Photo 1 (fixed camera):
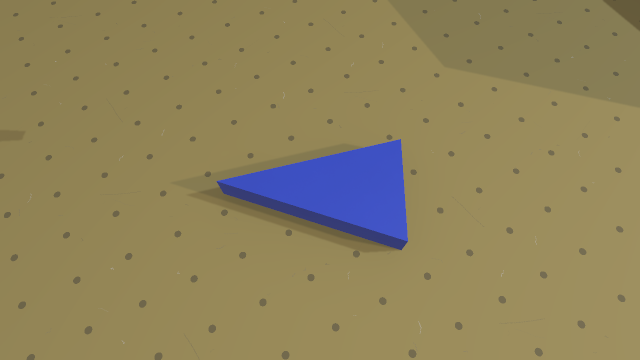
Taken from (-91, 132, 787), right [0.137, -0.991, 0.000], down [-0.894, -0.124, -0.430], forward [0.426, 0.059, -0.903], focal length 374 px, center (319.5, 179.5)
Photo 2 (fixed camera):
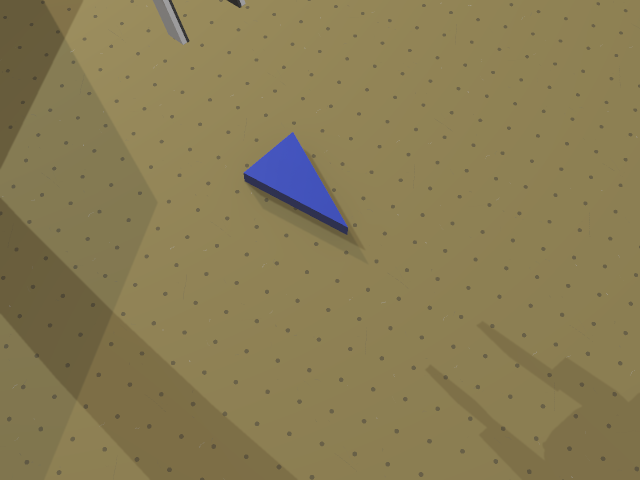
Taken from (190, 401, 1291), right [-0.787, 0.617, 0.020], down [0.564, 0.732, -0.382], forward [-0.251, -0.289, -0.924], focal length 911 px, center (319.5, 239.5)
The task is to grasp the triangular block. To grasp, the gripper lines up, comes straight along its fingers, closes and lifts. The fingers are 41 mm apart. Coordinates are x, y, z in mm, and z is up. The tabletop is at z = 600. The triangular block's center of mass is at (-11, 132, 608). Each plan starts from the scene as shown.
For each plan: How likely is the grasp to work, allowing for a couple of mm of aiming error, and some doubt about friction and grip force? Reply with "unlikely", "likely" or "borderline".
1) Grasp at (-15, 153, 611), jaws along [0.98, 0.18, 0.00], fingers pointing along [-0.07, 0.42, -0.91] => likely
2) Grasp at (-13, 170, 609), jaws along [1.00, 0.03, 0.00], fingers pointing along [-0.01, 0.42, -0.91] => likely
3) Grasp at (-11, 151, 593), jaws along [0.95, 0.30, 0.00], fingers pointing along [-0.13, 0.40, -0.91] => unlikely
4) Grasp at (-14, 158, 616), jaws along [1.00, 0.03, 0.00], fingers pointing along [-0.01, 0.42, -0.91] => likely
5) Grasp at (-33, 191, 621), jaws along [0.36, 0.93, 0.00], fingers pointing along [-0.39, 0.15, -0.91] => unlikely
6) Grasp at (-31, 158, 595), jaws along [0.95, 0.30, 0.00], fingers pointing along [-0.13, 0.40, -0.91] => unlikely
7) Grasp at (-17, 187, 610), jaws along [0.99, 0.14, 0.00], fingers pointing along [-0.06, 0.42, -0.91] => likely
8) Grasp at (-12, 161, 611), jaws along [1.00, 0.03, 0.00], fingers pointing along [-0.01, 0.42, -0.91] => likely
